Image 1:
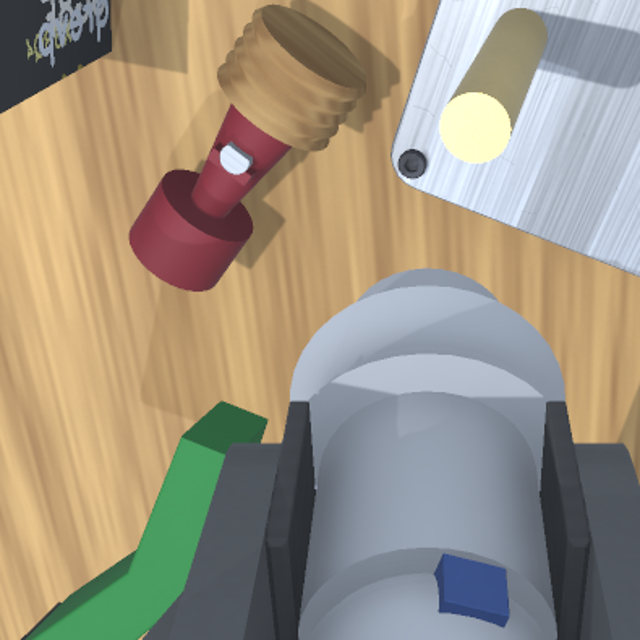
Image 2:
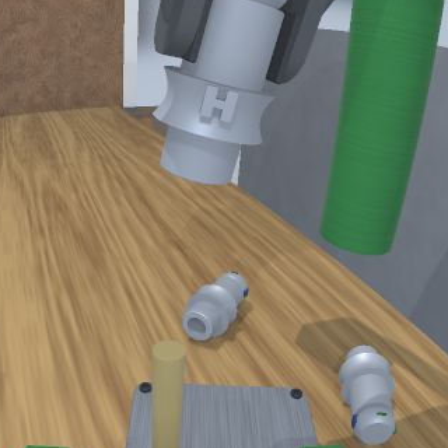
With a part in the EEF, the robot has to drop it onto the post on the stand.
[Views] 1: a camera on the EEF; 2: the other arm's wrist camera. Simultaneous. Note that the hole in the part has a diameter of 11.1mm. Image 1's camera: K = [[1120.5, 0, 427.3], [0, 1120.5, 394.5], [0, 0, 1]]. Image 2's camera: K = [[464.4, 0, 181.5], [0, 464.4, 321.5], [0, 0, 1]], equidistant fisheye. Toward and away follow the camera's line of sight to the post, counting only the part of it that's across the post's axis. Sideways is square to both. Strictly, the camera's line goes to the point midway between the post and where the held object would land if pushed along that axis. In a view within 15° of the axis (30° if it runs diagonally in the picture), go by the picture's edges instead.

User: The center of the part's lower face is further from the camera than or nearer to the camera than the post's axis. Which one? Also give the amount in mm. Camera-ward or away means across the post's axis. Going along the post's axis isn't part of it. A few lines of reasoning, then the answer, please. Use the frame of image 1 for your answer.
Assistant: Image 1: leading end at (427, 342), post at (475, 128)
Image 2: leading end at (195, 171), post at (168, 350)
Let g be the gap along the axis, d the offset away from image 1's camera, and s the offset to the right in image 1
s ≈ 5.3 mm
In image 1 it looks 22.1 mm out along the axis: 0.32 g + 0.95 d - 0.05 s = 22.1
In image 2 it looks 44.0 mm out along the axis: 0.78 g - 0.62 d - 0.05 s = 44.0
Solving: g = 59.5 mm, d = 3.5 mm
So: Further, 3.5 mm

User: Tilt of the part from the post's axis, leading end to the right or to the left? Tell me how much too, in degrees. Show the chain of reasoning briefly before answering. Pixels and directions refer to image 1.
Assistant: Leading end at (427, 342)
30 mm back along its center line: (427, 528)
If it were straight, that would be at (363, 505)
The difference has a component of 68.3 px to the right
At about 11.85 px/mm, that's 68.3 / 11.85 = 5.8 mm
Its back end leans asin(5.8 / 30) = 11° that way, so its leading end points to the left
So: Left, 11 degrees
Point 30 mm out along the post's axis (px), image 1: (441, 197)
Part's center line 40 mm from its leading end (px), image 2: (238, 14)
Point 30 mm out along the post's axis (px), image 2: (171, 267)
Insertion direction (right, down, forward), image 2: [-0.04, 0.82, 0.58]
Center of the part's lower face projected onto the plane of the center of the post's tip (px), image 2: (184, 358)
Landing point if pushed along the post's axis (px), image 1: (498, 163)
